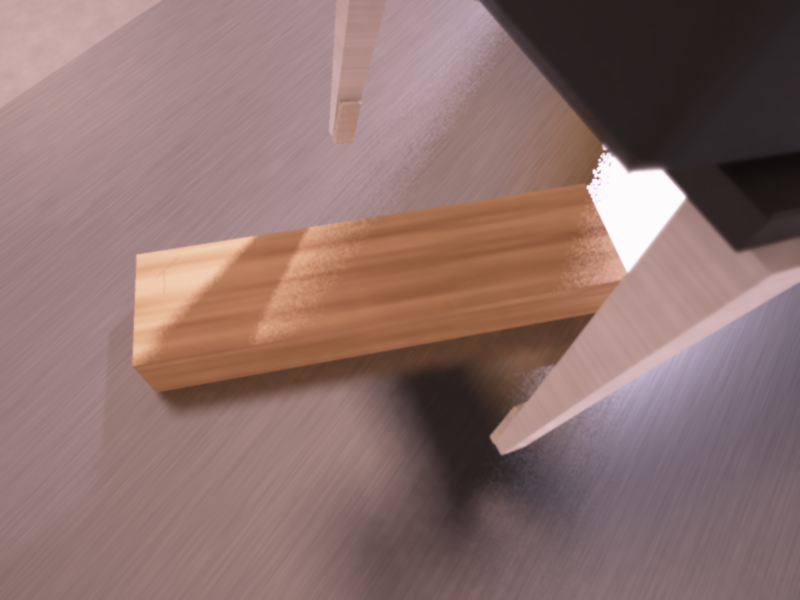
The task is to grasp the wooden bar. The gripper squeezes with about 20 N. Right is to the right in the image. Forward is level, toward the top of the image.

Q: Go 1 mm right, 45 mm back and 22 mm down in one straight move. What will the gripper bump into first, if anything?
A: The wooden bar
